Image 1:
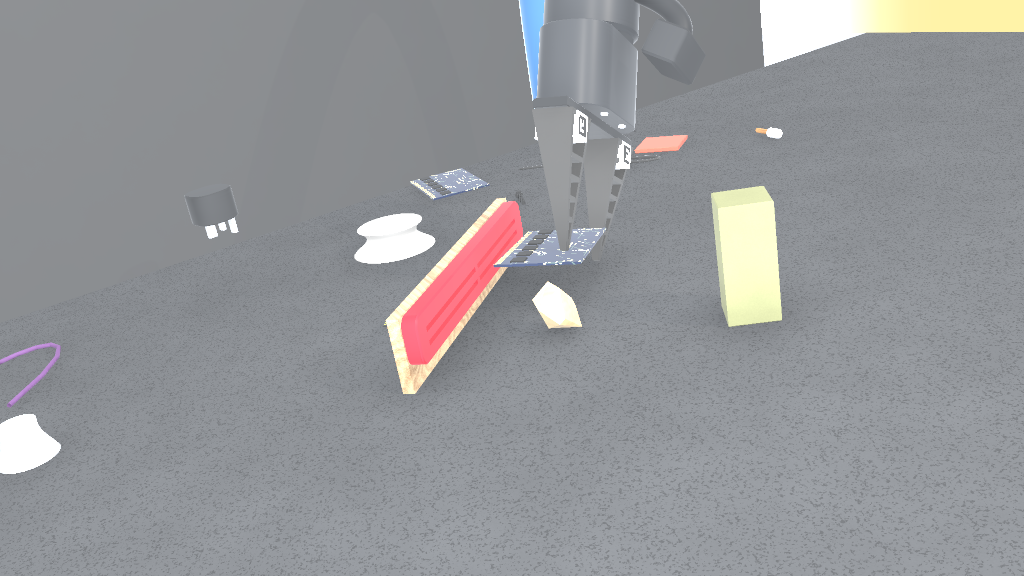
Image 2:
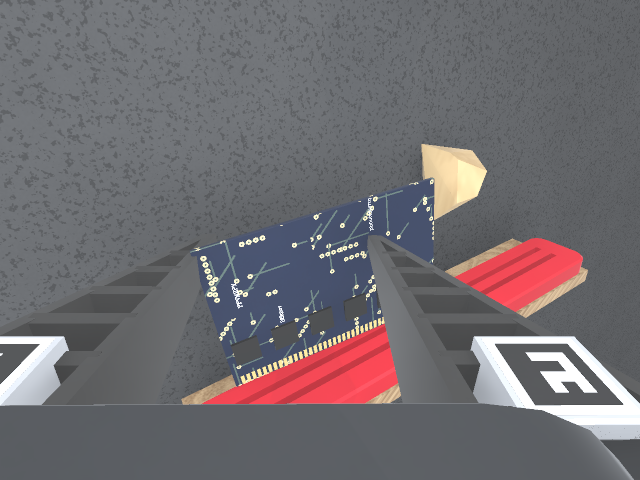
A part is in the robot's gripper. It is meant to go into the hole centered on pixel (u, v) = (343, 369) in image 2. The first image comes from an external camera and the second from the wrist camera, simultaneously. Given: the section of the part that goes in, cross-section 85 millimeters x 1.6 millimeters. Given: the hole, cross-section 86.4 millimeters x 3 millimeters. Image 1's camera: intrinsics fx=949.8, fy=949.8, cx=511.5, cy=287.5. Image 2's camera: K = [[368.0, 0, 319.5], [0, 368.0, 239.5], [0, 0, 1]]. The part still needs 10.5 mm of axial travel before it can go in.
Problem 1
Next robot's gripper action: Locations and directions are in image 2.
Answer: Roll the part 6° counterclockwise, as seen from its rear end. Move the part 1 mm left and 5 mm towards the camera. Then push it straight in.
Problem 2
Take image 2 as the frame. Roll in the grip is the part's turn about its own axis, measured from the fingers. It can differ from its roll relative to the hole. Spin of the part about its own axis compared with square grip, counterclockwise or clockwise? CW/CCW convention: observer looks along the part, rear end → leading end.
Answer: Counterclockwise
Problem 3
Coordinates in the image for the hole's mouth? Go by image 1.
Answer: (497, 241)
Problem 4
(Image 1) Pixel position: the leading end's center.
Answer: (511, 248)
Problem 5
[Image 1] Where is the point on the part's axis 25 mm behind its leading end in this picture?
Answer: (548, 246)
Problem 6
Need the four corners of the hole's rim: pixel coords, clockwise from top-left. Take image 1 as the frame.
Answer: (514, 218), (514, 222), (478, 268), (477, 263)
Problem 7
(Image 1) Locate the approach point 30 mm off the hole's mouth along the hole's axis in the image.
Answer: (540, 238)
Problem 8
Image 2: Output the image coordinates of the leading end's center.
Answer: (342, 340)
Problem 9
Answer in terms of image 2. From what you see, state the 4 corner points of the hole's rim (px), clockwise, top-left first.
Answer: (239, 422), (422, 323), (427, 327), (241, 429)
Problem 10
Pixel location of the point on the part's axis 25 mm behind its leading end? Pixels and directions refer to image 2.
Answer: (335, 288)
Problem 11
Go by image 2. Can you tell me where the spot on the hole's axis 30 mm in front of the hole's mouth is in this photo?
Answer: (336, 310)
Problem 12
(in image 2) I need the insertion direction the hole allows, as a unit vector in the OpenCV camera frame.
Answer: [0.10, 0.87, 0.48]
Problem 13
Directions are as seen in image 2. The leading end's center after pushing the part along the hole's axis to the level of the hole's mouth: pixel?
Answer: (344, 359)
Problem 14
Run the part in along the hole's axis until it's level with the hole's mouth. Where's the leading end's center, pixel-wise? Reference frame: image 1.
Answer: (496, 249)
